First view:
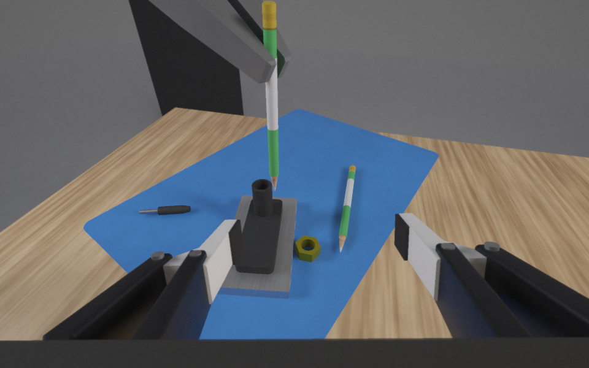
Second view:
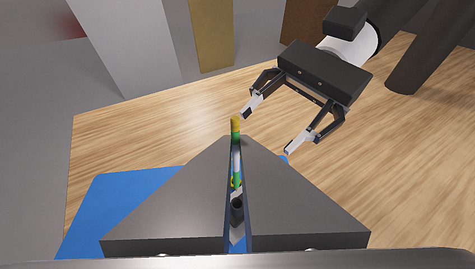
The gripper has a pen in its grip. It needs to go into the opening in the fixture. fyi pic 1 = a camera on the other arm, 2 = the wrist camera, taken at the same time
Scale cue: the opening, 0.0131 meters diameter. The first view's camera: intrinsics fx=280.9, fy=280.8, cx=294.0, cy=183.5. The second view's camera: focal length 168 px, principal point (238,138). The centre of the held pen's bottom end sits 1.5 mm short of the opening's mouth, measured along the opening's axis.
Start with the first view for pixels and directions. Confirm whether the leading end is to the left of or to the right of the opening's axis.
right
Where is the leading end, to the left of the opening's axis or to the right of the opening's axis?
right
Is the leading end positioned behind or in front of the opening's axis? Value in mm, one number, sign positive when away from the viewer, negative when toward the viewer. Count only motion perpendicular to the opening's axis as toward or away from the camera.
-10.8
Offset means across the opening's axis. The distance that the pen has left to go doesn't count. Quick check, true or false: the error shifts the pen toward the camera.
True
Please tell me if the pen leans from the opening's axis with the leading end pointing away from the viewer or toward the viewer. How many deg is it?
0°
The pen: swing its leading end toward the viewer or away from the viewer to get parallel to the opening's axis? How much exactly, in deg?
0°
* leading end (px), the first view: (274,190)
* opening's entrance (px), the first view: (261,184)
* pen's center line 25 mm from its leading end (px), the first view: (273,165)
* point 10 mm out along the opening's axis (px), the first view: (261,175)
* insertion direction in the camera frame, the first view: [-0.02, 0.78, 0.62]
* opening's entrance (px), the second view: (237,203)
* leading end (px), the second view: (236,191)
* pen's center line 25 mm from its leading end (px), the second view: (236,183)
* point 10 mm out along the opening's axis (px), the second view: (237,200)
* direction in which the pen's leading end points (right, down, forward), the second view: [0.00, 0.66, 0.75]
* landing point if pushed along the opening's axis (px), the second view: (236,192)
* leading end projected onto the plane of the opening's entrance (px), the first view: (274,192)
